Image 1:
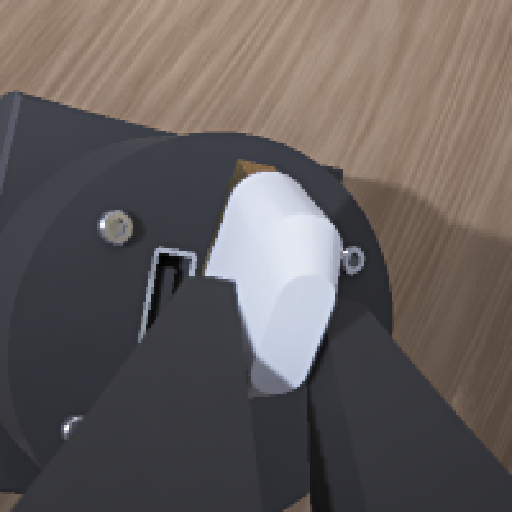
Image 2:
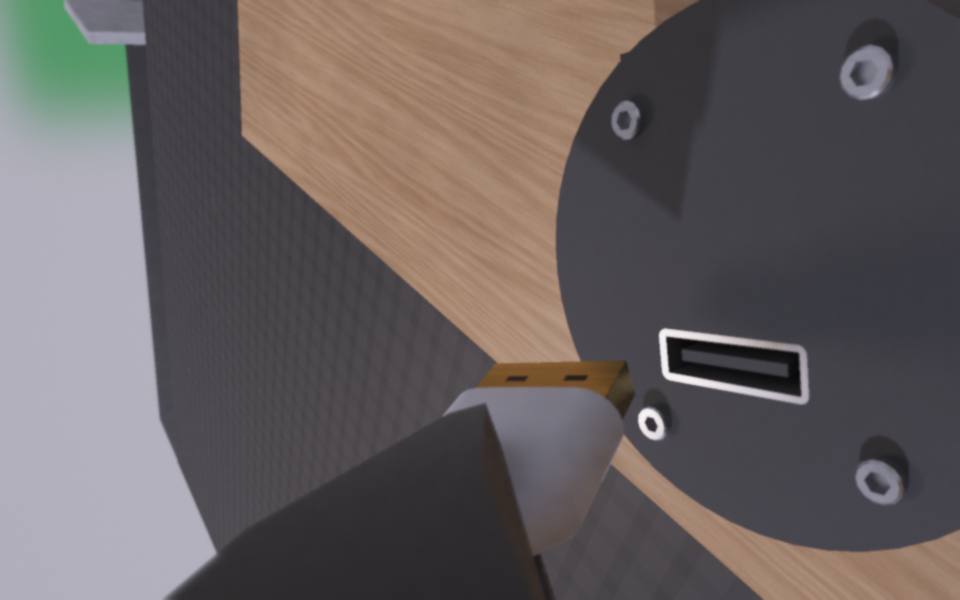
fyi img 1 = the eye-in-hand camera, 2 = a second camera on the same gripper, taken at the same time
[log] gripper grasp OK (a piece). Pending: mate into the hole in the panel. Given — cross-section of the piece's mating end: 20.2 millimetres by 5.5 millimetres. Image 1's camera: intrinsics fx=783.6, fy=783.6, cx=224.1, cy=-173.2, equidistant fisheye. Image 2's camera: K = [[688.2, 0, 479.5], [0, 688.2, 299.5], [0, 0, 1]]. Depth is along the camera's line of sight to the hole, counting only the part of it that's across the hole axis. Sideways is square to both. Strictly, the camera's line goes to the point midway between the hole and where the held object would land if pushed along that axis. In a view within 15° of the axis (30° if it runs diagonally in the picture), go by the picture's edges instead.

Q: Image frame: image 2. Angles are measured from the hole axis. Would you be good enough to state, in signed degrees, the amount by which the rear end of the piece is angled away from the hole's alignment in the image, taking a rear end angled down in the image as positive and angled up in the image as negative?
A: +24°

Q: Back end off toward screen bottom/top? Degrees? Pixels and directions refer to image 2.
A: Toward screen bottom, 24°

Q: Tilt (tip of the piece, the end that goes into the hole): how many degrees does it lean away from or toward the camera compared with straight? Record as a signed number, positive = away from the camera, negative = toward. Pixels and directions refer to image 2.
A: 15°

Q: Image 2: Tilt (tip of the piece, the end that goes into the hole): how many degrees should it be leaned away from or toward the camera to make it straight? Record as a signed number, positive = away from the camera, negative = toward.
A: -15°

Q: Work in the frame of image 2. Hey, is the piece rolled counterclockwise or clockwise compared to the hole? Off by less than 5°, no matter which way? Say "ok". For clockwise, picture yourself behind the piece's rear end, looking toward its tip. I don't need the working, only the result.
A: ok

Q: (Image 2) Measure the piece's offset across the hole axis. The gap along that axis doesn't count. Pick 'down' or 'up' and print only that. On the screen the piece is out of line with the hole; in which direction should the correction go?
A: down

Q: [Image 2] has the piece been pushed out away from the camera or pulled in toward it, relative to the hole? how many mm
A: pushed out away from the camera, 14.2 mm

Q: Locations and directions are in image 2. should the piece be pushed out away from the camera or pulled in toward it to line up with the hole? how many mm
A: pulled in toward the camera, 14.2 mm
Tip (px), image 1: (235, 228)
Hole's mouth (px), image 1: (165, 317)
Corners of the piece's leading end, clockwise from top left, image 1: (237, 158), (275, 166), (233, 293), (196, 286)
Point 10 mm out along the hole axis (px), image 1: (197, 328)
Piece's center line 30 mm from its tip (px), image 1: (289, 331)
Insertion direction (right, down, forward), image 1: [-0.52, 0.37, 0.77]
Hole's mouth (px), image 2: (727, 363)
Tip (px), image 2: (562, 377)
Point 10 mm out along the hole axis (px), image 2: (680, 383)
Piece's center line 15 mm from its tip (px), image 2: (518, 444)
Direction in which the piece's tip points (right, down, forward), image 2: [0.46, -0.46, 0.76]
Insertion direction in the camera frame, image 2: [0.80, -0.20, 0.57]
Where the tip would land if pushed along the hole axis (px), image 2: (639, 350)
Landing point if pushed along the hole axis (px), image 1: (180, 223)

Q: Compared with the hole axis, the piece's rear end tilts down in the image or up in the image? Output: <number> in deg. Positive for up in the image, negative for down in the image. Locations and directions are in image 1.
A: -23
